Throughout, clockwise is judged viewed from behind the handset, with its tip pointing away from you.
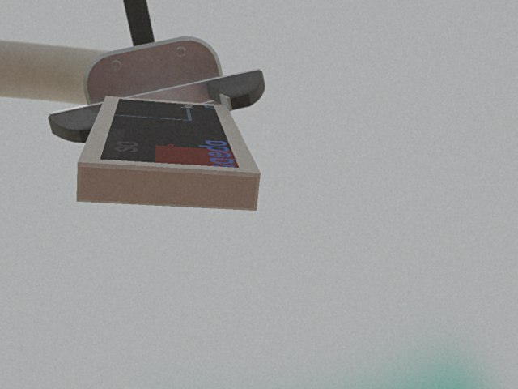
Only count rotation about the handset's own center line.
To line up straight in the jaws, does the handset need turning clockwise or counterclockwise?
Clockwise

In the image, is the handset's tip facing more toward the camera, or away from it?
Toward

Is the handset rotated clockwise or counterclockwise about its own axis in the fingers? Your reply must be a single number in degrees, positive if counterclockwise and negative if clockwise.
+16
